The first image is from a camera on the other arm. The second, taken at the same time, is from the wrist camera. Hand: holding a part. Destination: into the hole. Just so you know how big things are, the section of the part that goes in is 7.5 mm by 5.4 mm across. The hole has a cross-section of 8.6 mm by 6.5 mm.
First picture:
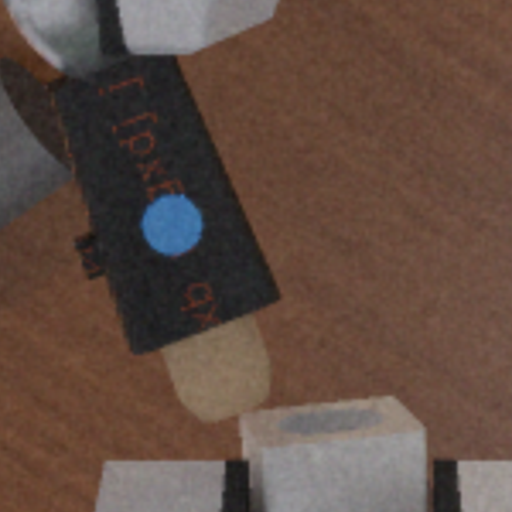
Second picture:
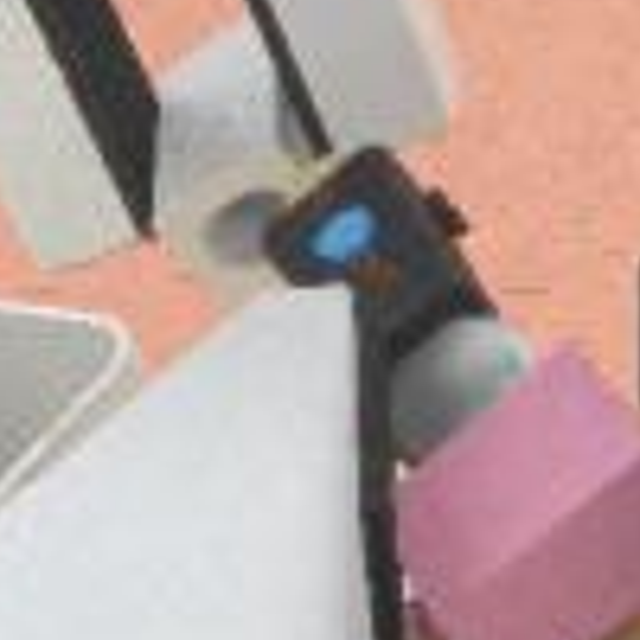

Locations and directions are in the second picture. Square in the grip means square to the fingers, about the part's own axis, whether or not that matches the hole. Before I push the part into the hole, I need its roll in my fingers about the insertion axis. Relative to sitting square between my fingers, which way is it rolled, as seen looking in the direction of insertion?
Counterclockwise
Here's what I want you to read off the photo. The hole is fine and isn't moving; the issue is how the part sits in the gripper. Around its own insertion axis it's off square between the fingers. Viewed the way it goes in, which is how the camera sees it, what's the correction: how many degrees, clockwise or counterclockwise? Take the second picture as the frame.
33 degrees clockwise
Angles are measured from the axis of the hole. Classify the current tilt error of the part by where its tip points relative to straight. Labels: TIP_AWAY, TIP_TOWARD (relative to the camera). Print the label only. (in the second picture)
TIP_AWAY
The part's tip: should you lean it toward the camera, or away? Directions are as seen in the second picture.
toward
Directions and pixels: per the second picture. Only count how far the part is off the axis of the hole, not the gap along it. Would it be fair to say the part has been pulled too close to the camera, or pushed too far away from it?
pulled
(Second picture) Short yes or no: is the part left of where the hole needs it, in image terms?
No
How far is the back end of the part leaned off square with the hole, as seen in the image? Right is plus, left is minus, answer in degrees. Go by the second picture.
13°
